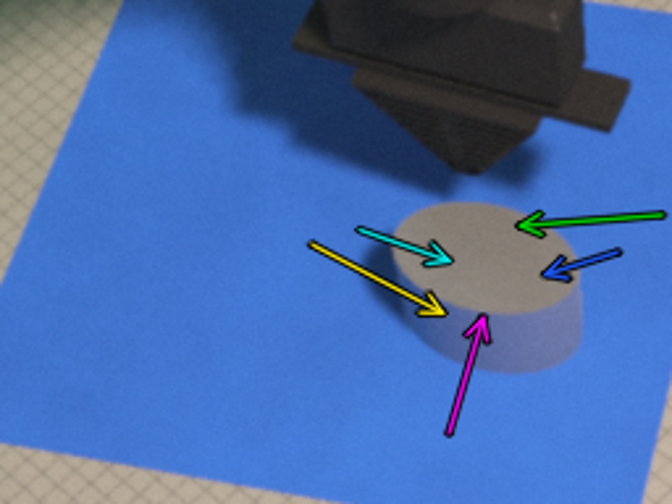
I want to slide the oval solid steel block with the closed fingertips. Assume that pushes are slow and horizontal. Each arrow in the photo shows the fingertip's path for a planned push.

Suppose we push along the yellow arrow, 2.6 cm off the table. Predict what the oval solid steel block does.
It slides, and turns counterclockwise by about 20° (seen from above).
